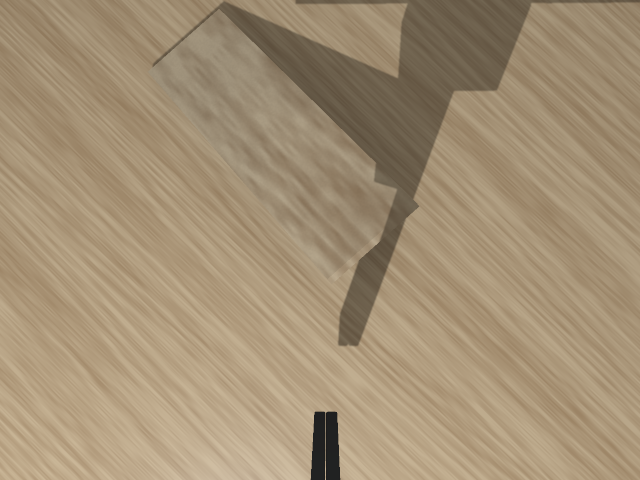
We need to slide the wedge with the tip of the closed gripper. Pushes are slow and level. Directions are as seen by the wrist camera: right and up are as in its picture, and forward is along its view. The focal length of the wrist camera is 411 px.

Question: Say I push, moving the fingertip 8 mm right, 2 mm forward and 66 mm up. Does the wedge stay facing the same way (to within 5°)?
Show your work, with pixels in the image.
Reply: The push goes from (325, 424) to (351, 214).
In the image, it goes mostly up.
The center of mass is at (298, 166). Projected to the push's height, it's at (295, 160).
The push's line passes right of the center of mass.
Pushing up, right of the center of mass, turns it counterclockwise.
Answer: No
